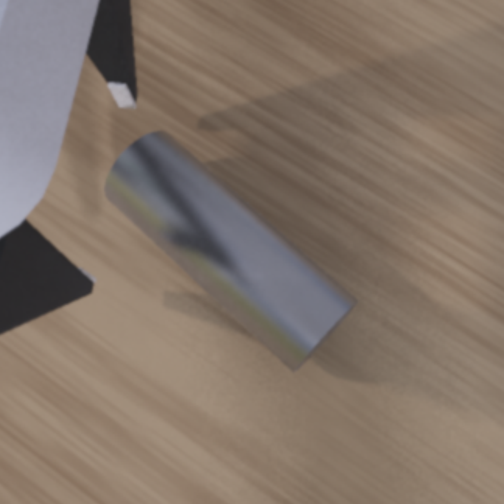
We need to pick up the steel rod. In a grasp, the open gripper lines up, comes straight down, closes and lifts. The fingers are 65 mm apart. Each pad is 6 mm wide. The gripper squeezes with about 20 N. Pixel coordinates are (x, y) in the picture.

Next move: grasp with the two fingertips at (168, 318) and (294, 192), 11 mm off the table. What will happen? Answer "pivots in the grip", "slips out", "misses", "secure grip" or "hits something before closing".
secure grip
